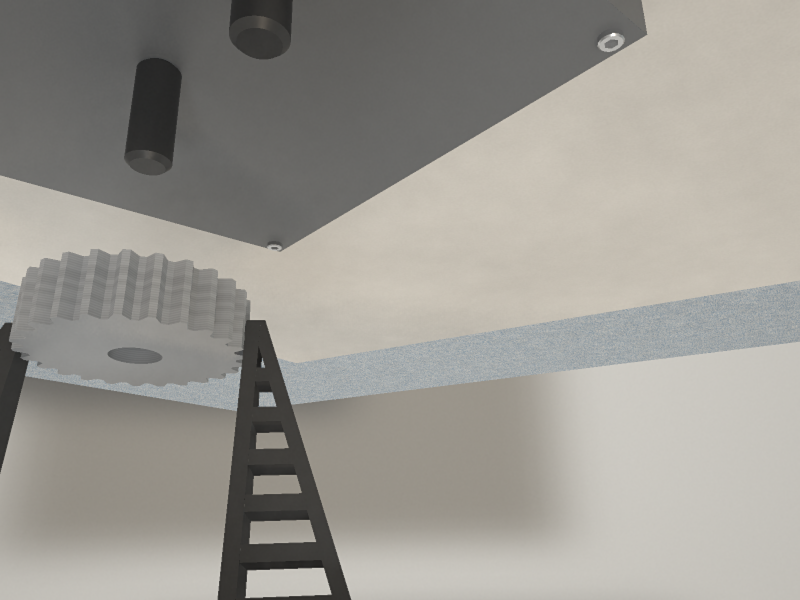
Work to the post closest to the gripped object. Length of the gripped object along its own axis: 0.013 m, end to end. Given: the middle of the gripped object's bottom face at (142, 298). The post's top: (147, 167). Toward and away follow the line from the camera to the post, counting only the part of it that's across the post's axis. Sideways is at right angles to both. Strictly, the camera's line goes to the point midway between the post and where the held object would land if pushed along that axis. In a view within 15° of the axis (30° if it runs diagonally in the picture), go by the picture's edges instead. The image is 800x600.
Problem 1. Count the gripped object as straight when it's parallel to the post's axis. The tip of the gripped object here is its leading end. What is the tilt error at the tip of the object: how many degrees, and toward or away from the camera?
5° away from the camera

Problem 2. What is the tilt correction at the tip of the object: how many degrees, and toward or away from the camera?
5° toward the camera

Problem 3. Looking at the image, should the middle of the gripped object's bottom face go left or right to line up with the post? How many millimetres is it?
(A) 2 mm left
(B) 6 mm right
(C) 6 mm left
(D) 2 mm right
A

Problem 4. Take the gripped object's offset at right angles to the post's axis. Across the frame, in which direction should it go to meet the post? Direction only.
left

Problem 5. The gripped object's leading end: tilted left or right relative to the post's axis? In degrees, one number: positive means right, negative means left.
1

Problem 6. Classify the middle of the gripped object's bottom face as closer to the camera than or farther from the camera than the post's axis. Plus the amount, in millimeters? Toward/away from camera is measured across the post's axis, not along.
Farther, 6 mm

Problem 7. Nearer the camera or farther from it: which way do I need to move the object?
Nearer the camera.

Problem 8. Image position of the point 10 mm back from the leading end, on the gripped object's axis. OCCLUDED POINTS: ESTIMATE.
(136, 343)

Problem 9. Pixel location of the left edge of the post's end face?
(129, 163)

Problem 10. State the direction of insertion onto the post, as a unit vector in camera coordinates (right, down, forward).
[-0.02, -0.95, 0.32]

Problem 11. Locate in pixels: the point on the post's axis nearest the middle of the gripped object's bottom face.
(132, 288)

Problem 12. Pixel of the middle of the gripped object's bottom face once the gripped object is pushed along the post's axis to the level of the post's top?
(156, 181)
